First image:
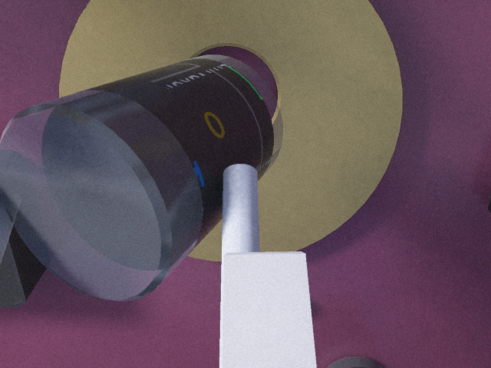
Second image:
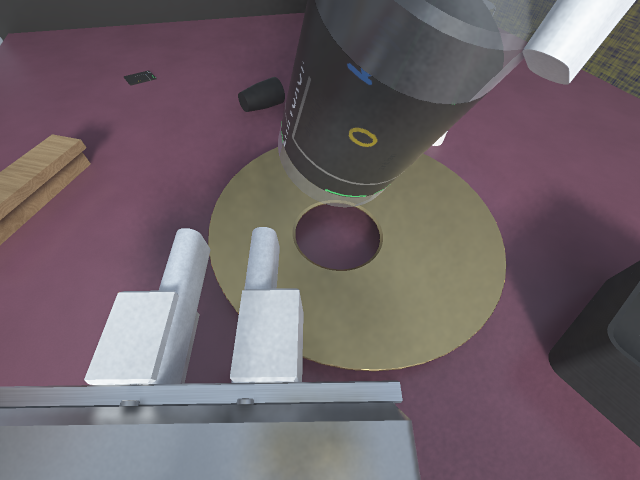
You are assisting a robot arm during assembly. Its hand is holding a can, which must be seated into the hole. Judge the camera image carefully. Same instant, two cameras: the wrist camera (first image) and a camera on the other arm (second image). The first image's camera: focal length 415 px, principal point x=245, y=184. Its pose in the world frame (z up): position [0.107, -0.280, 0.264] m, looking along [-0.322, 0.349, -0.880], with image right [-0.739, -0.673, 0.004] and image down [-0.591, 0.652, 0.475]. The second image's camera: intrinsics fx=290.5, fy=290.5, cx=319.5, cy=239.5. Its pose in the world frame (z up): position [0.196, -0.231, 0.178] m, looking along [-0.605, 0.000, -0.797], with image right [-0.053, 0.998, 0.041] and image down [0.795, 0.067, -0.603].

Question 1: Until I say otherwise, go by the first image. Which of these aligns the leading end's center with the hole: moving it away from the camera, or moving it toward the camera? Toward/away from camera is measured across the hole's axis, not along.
away

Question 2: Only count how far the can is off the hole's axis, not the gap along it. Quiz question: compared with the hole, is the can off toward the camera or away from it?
Toward it
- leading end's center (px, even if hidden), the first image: x=221, y=123
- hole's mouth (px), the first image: x=227, y=98
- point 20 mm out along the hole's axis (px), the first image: x=226, y=108
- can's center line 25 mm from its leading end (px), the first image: x=193, y=140
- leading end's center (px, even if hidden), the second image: x=336, y=154
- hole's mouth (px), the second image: x=337, y=232
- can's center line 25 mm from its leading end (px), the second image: x=354, y=121
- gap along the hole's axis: 72 mm
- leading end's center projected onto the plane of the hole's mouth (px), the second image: x=327, y=239
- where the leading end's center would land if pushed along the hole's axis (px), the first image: x=226, y=81

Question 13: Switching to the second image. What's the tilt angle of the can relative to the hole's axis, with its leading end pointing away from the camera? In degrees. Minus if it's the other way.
+19

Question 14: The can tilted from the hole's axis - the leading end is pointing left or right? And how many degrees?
left, 15°

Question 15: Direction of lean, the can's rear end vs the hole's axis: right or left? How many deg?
right, 15°

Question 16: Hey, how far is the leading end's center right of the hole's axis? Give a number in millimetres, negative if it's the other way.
-7

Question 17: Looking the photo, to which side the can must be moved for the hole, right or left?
Right
